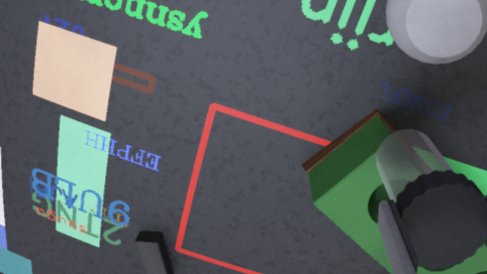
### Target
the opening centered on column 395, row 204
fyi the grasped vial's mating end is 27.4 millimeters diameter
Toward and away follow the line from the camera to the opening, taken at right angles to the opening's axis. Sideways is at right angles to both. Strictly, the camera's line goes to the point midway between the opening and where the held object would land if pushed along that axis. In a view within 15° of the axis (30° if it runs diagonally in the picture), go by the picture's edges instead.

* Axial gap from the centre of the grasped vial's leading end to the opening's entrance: 7.9 mm
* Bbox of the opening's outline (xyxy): [367, 179, 423, 227]
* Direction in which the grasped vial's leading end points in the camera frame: [-0.09, -0.30, 0.95]
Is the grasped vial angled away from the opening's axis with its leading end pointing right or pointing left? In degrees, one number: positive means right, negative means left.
0
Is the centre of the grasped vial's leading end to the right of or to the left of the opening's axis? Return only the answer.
Right
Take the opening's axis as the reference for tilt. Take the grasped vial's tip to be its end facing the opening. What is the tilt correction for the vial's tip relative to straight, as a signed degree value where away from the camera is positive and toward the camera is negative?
-3°
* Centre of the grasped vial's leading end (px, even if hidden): (405, 156)
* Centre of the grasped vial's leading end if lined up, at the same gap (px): (399, 212)
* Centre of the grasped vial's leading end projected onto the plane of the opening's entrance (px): (401, 149)
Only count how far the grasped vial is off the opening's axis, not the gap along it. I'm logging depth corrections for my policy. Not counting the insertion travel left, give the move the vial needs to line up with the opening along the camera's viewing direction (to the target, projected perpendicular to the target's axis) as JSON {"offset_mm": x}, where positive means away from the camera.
{"offset_mm": 25.8}
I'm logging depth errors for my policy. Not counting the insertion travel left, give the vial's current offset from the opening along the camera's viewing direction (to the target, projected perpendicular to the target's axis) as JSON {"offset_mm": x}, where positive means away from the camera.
{"offset_mm": -25.8}
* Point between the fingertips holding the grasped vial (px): (439, 210)
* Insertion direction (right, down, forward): [-0.11, -0.34, 0.93]
